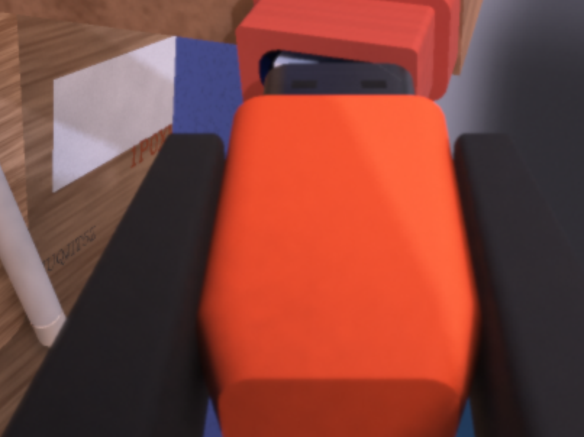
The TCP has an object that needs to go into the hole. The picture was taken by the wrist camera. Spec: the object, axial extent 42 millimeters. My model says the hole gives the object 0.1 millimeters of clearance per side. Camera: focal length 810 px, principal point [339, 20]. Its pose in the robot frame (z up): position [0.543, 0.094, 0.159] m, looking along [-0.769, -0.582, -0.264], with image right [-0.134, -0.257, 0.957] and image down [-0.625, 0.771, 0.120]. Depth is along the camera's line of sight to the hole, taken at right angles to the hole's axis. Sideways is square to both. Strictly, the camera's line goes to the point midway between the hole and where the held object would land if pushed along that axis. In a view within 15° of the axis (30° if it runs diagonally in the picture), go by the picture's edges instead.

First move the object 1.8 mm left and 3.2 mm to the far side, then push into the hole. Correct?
Not yet. Tilt the object's rear end 15° left and 7° to the far side, pivoting on its leading end. Then make that move, and slide it straight in.
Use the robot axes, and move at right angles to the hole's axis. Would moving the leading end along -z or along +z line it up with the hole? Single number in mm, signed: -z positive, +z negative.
3.0
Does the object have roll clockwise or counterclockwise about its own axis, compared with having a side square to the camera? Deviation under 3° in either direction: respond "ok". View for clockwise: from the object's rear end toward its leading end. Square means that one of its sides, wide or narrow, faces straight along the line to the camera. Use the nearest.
ok
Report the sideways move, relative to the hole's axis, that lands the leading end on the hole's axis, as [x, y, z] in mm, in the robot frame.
[-2.0, 0.8, -3.0]
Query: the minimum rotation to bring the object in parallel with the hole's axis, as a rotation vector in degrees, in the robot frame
[-16, 6, 0]
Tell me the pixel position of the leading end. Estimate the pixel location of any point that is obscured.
[339, 87]
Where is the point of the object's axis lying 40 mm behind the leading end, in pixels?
[339, 396]
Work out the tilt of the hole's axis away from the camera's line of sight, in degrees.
39°
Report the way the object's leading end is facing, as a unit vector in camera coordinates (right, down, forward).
[0.00, -0.50, 0.86]
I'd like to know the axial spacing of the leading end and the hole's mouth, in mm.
3.8 mm
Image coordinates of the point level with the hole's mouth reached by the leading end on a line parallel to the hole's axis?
[348, 70]
